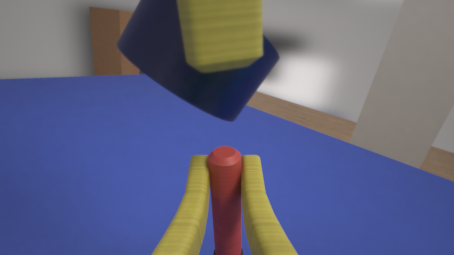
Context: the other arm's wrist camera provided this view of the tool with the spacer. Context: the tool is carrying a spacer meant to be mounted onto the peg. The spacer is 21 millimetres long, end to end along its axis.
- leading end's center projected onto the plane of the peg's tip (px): (190, 158)
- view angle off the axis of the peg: 58 degrees
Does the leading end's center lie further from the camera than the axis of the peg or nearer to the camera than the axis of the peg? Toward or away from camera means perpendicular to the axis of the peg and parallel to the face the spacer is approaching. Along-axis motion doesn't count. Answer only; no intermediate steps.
nearer
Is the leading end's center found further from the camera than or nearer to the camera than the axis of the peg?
nearer
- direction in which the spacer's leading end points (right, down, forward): [-0.58, 0.79, 0.20]
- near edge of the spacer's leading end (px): (180, 98)
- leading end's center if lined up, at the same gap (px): (221, 78)
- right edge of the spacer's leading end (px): (233, 117)
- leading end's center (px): (181, 83)
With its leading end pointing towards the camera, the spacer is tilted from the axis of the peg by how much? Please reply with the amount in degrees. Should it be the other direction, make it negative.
7
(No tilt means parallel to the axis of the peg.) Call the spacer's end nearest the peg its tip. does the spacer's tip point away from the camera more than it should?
no
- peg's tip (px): (224, 151)
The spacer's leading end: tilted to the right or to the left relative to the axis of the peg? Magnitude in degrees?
38 degrees left
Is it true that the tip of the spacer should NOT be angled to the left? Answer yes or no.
yes
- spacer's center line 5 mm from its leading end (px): (190, 68)
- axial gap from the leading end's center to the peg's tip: 26.3 mm
